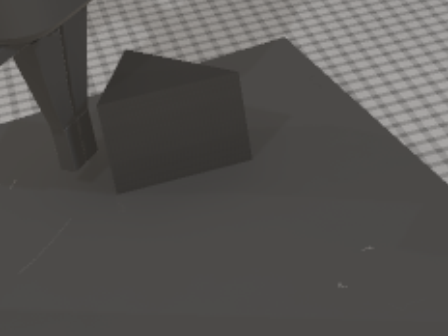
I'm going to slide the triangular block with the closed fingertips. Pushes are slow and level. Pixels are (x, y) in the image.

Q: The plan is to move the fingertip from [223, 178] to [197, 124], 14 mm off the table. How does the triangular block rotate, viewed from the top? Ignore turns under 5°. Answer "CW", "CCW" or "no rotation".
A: CCW
